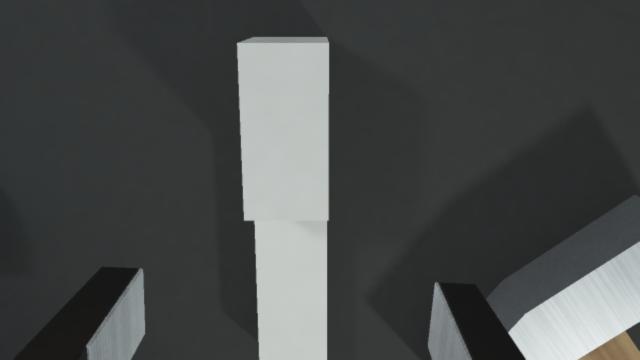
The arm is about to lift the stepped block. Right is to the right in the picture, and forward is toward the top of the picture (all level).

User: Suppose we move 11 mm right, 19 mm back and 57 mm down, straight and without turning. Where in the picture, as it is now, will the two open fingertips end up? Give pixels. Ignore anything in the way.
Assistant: (230, 273) and (430, 282)

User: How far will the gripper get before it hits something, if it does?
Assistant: All the way
